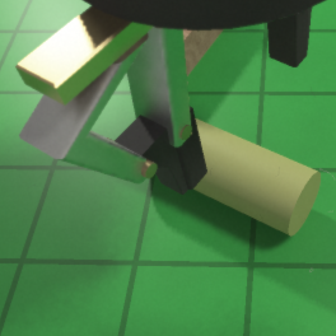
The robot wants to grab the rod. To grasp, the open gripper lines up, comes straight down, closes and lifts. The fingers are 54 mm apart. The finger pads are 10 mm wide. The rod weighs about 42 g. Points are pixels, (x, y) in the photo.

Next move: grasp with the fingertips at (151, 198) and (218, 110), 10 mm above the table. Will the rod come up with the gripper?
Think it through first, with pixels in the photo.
Way in: clear.
The fingers overlap it by 18 mm from their tips.
Width at the pads: 28 mm
Once gripped, the pads press on it head-on.
Weight: about 42 g
Center of mass: (224, 167), 21 mm horizontally from the middle of where it's gripped
The pads can hold that.
Answer: Yes
